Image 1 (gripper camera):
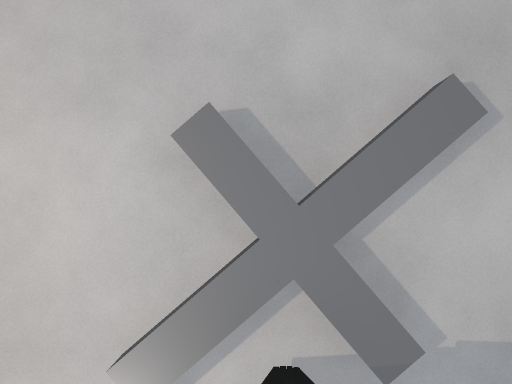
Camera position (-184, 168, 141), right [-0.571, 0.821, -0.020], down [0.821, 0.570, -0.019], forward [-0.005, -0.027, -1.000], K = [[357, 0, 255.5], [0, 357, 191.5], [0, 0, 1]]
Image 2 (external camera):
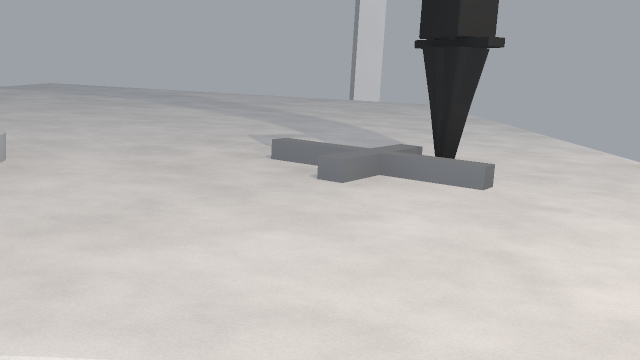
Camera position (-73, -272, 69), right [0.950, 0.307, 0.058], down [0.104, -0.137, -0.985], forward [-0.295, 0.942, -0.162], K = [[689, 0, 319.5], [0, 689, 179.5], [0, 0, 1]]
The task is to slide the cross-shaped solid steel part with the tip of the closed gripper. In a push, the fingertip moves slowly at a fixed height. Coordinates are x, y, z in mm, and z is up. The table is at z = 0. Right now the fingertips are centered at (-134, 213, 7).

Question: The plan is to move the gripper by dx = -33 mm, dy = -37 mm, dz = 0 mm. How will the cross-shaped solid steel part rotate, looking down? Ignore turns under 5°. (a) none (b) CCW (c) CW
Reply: c
